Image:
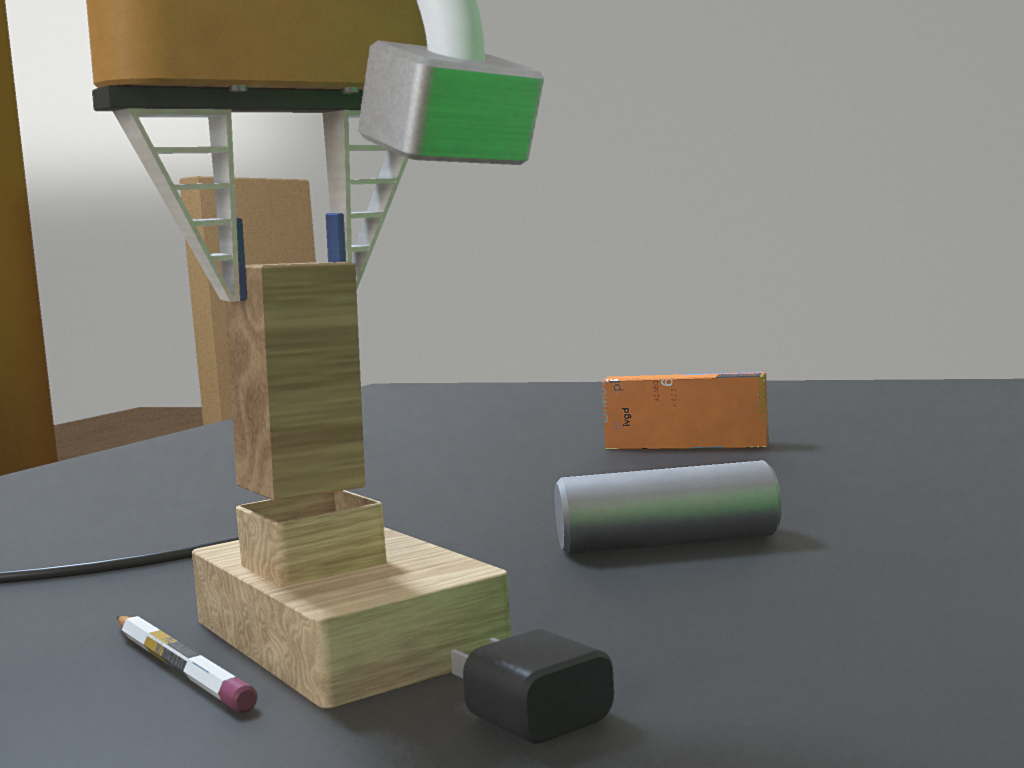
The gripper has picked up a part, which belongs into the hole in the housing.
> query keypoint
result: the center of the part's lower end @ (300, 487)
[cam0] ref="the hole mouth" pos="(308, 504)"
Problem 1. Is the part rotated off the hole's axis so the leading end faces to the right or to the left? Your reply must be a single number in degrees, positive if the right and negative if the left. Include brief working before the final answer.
Leading end at (300, 487)
50 mm back along its center line: (291, 323)
If it were straight, that would be at (285, 323)
The difference has a component of 6.1 px to the right
At about 3.4 px/mm, that's 6.1 / 3.4 = 1.8 mm
Its top leans asin(1.8 / 50) = 2° that way, so its leading end points to the left
Answer: -2
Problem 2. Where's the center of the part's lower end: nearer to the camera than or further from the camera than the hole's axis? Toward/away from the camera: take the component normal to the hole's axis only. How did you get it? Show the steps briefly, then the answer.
Leading end at (300, 487), hole at (308, 504)
Gap along the axis ≈ 6.6 mm
Pushed straight in, it lands at (302, 508)
Its miss has a component of 3.4 px nearer to the camera
Scale that way ≈ 0.67 px/mm
Offset = 3.4 / 0.67 = 5.1 mm
Answer: nearer
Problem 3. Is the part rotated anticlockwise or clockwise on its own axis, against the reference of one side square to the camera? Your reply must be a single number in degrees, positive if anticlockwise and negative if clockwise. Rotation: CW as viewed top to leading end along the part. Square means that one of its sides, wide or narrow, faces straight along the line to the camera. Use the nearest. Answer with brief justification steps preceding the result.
Across its leading end, its midline runs from (257, 493) to (341, 480)
Square to the camera, that would run from (253, 490) to (346, 484)
So it's rolled about 23° anticlockwise
Answer: 23
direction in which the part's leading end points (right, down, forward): [0.03, 0.99, 0.12]
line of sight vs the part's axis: 79 degrees
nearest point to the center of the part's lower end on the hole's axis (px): (306, 483)
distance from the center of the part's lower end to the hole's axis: 5.4 mm
